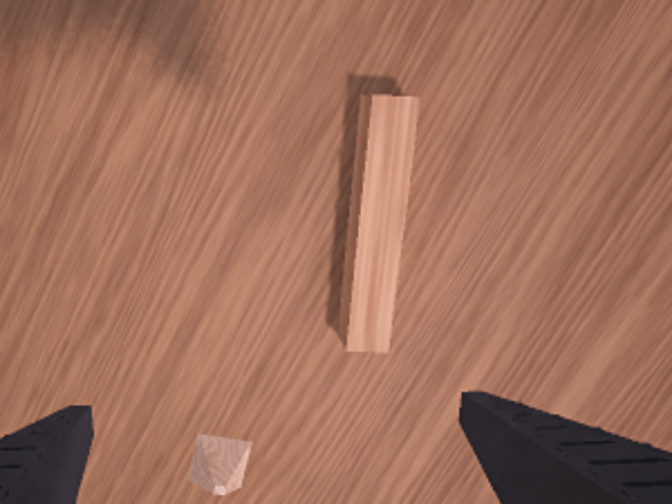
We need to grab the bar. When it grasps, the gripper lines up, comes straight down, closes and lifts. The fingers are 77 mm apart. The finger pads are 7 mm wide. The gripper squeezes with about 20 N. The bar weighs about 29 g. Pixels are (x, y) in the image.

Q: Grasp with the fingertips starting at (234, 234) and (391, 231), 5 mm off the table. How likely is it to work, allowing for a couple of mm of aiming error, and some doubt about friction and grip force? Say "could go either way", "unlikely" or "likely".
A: could go either way
